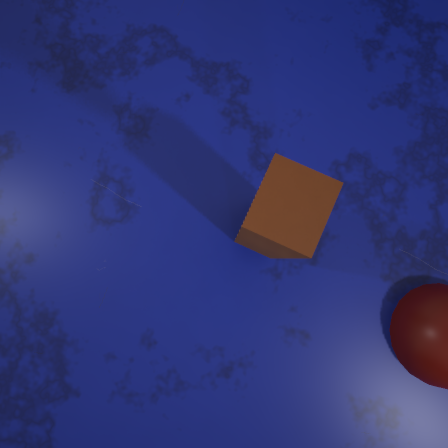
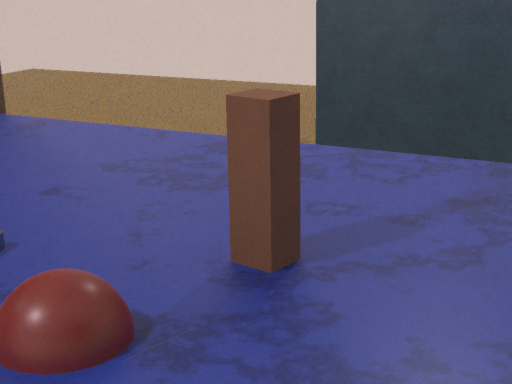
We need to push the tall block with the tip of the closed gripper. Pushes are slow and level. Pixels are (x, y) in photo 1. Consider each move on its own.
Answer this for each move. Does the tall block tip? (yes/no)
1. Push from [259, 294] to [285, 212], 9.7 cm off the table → yes
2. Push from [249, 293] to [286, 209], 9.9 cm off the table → yes
